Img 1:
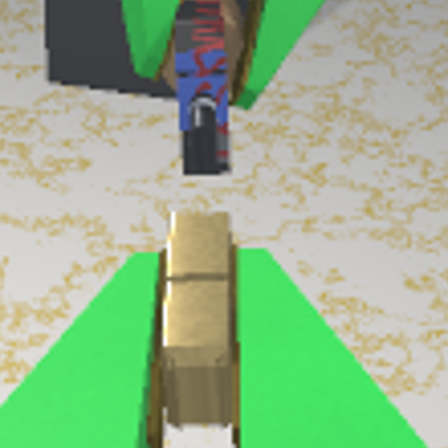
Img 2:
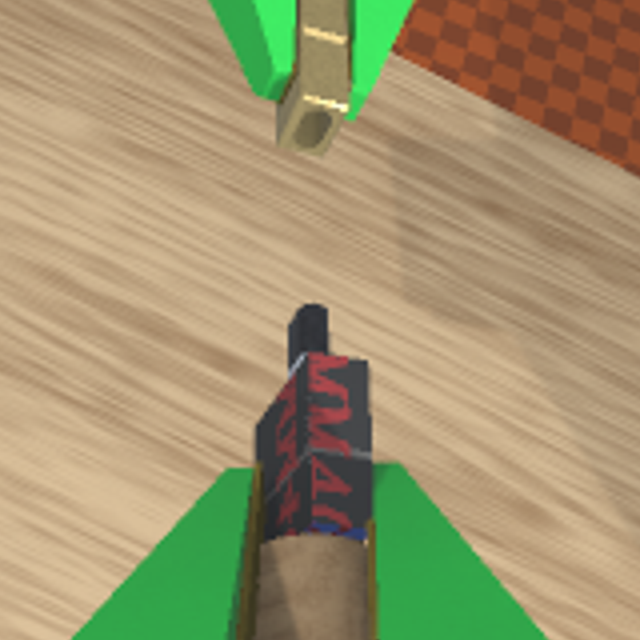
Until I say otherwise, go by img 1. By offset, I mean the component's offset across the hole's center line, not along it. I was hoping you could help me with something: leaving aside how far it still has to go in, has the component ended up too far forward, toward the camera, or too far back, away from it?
back
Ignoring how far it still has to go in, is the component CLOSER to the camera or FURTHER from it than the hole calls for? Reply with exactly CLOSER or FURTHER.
FURTHER
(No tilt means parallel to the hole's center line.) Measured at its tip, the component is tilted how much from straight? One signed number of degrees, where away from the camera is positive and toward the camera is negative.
-3°
